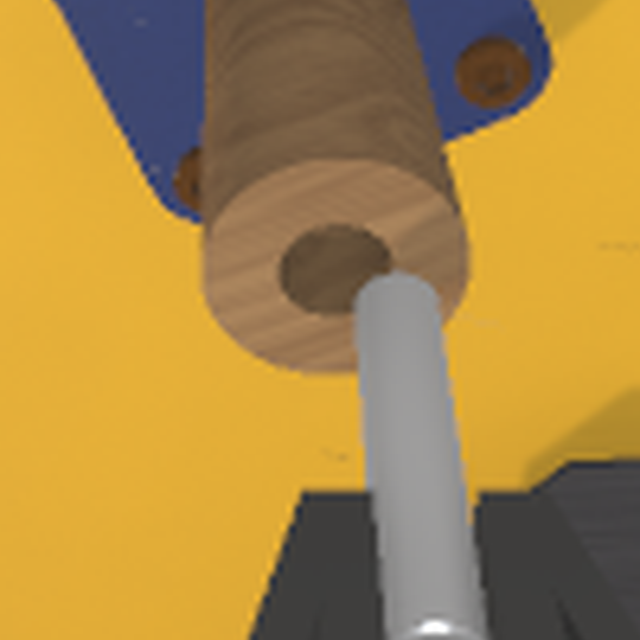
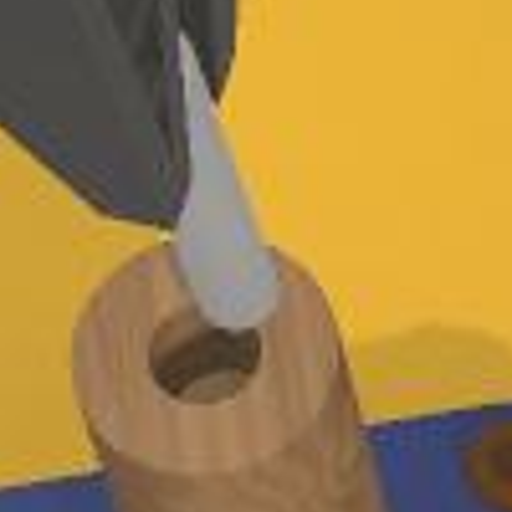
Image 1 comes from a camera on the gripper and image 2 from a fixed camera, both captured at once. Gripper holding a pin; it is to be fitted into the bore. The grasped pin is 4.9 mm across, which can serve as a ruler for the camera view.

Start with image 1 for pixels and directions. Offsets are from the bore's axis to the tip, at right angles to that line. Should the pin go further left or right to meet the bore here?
left
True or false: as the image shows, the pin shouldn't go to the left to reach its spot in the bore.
False
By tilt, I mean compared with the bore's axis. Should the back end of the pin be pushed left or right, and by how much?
Right, 2°
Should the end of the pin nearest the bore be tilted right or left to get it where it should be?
left
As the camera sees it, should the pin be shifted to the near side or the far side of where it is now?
the near side
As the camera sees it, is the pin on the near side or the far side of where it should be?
the far side
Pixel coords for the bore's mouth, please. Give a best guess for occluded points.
(336, 271)
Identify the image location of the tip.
(396, 304)
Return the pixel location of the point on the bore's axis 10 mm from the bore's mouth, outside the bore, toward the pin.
(347, 366)
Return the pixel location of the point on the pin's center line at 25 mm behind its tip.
(425, 576)
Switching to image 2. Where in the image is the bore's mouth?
(204, 353)
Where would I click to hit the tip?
(239, 294)
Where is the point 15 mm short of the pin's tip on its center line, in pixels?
(197, 186)
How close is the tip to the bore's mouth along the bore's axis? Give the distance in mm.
1.8 mm
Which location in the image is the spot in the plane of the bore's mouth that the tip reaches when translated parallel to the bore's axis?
(243, 307)
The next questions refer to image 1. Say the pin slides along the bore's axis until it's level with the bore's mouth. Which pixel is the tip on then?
(393, 288)
